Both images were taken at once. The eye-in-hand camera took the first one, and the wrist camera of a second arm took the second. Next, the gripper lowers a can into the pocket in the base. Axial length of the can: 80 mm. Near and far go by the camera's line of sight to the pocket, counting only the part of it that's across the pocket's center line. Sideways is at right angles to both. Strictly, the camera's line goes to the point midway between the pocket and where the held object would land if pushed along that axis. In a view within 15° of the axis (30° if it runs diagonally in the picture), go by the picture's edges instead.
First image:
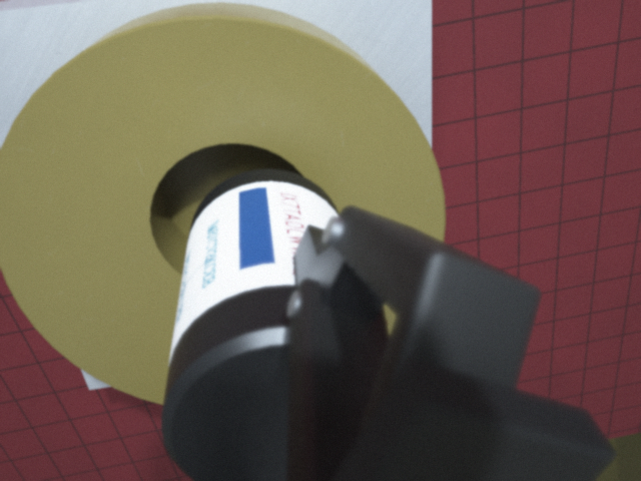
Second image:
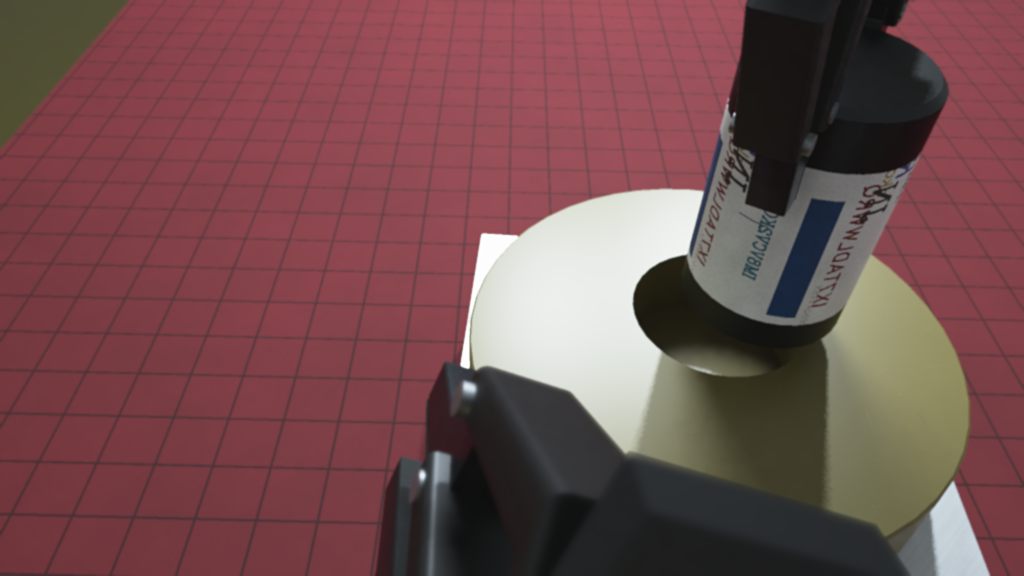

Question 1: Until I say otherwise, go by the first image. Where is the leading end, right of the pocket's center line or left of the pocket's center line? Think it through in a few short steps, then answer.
Leading end at x=267, y=237, pocket at x=236, y=223
Gap along the axis ≈ 9.9 mm
Pushed straight in, it lands at x=266, y=223
Its miss has a component of 30.5 px right
Scale that way ≈ 2.99 px/mm
Offset = 30.5 / 2.99 = 10.2 mm
Final answer: Right

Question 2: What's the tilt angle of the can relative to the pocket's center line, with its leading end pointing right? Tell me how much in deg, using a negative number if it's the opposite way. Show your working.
Leading end at x=267, y=237
50 mm back along its center line: x=277, y=335
If it were straight, that would be at x=273, y=335
The difference has a component of 3.6 px right
At about 4.1 px/mm, that's 3.6 / 4.1 = 0.9 mm
Its rear end leans asin(0.9 / 50) = 1° that way, so its leading end points left
Final answer: -1
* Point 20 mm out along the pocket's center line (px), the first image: x=234, y=253
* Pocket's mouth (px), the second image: x=718, y=310
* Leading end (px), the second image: x=757, y=294
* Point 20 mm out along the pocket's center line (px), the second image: x=732, y=264
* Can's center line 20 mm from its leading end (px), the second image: x=775, y=246
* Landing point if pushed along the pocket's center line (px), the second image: x=750, y=315
